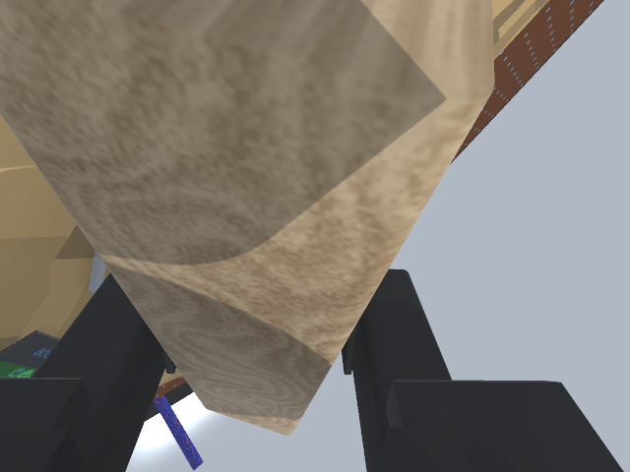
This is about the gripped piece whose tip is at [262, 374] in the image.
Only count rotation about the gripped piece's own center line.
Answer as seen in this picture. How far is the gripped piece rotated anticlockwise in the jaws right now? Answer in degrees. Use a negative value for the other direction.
-16

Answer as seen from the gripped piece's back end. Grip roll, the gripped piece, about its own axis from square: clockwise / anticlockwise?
clockwise

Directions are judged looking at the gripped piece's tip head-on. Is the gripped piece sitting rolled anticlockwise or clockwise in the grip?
anticlockwise
